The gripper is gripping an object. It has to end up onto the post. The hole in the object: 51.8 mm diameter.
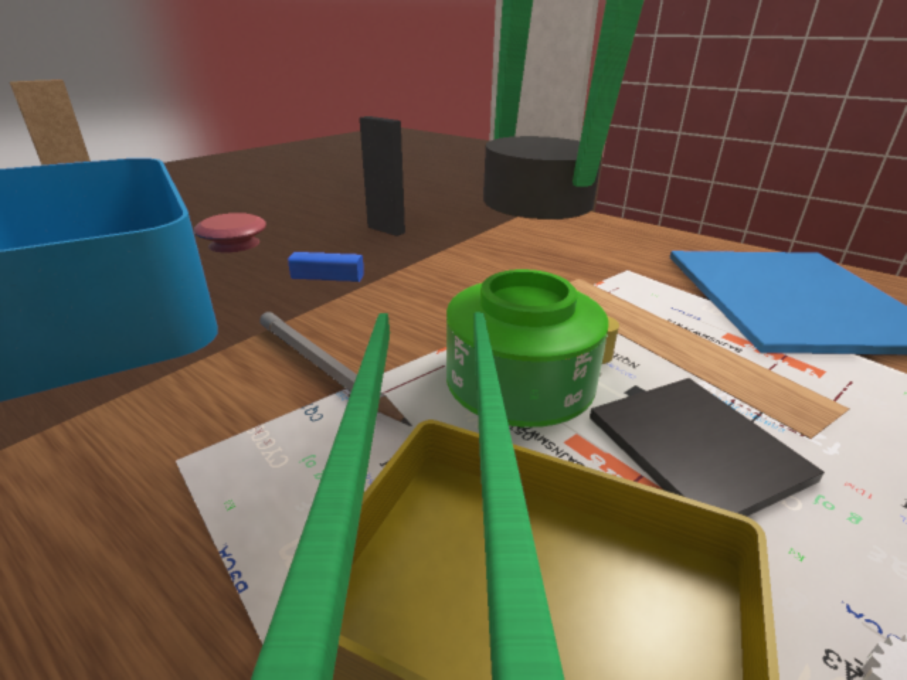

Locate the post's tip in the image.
[528, 287]
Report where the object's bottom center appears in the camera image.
[537, 201]
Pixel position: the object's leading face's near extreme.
[536, 219]
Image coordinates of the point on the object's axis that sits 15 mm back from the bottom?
[540, 171]
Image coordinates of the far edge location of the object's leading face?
[539, 187]
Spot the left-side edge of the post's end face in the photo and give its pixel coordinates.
[483, 283]
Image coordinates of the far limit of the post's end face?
[530, 269]
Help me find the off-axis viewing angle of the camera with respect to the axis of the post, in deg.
65
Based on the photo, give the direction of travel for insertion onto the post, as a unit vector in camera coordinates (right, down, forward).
[-0.02, 0.86, 0.50]
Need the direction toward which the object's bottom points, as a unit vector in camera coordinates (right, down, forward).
[-0.02, 0.86, 0.51]
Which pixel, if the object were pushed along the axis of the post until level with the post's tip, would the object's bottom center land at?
[530, 277]
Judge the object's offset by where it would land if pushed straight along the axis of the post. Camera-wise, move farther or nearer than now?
Nearer
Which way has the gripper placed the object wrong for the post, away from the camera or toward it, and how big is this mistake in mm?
Away from the camera, 13.6 mm.
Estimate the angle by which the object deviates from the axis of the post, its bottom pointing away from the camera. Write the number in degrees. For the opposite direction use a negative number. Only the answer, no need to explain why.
1
